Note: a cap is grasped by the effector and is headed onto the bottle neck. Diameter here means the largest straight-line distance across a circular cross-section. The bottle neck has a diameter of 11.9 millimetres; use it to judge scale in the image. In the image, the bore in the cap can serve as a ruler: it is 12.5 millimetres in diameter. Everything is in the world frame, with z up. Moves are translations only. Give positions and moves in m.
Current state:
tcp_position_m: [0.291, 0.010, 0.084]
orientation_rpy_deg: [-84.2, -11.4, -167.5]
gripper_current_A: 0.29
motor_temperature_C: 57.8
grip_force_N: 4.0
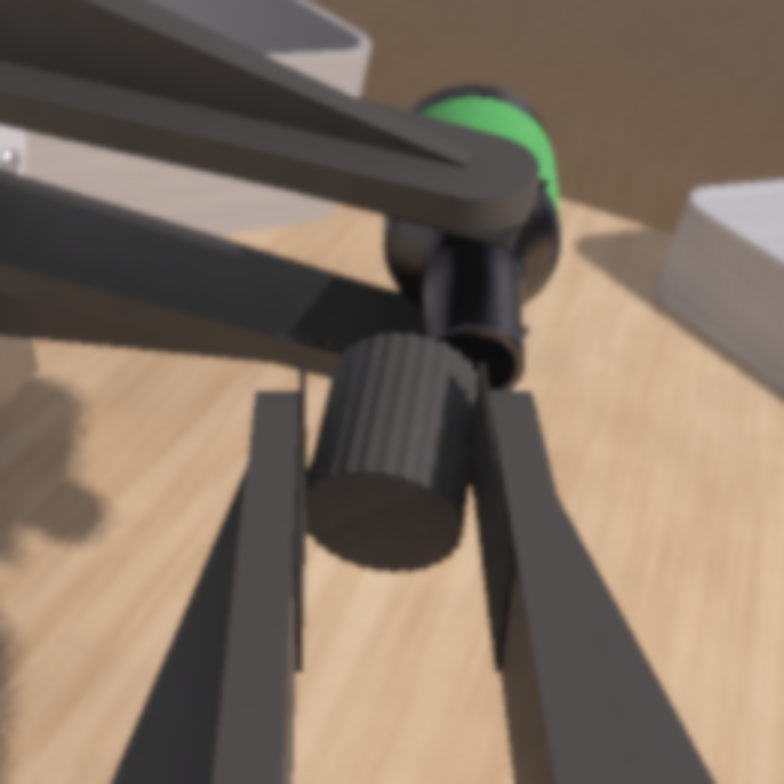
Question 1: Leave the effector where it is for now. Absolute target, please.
[0.291, 0.010, 0.084]
